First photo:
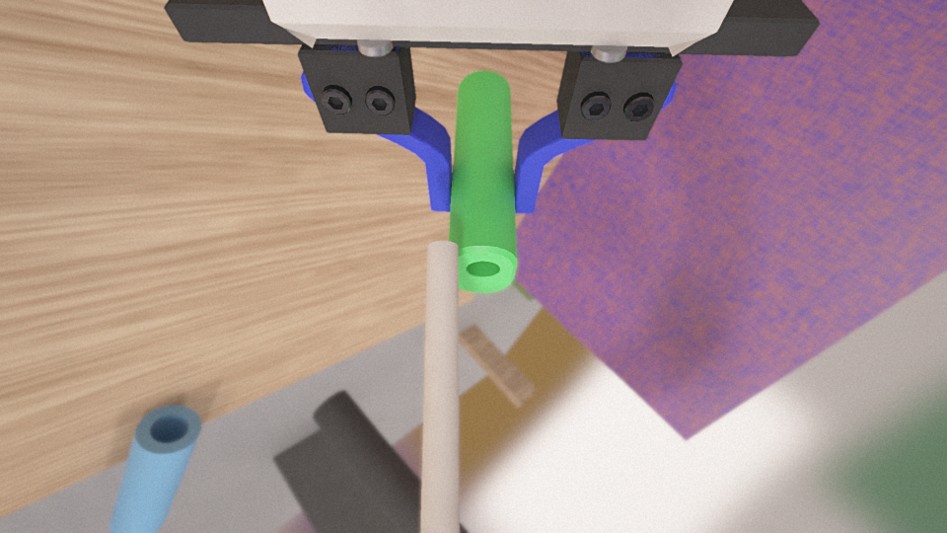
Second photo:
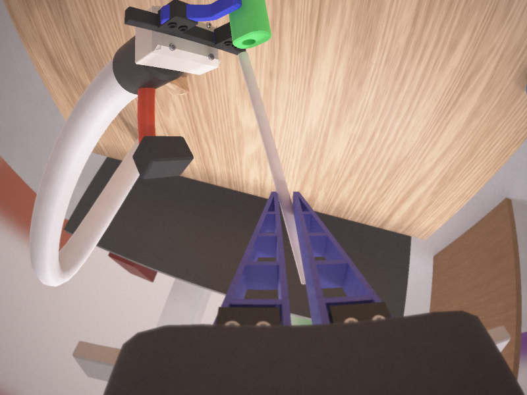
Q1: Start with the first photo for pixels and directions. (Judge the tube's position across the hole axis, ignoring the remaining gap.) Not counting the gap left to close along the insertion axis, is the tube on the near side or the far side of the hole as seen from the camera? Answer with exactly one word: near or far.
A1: near
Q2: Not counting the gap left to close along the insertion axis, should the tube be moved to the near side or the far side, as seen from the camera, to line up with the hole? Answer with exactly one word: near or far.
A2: far
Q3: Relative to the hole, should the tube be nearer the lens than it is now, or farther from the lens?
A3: Farther
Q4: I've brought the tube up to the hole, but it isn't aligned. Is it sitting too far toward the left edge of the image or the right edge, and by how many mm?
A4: The left edge, 8.9 mm
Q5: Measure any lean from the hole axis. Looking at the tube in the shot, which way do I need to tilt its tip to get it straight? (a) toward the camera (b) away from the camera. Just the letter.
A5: b
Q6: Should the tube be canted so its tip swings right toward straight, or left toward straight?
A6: Right
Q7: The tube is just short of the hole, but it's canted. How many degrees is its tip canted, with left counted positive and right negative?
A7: +3°
